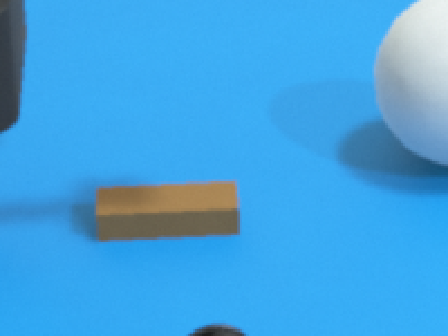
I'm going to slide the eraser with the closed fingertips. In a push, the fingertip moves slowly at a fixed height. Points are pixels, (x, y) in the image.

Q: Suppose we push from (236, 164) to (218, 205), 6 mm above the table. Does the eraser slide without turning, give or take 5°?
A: No.
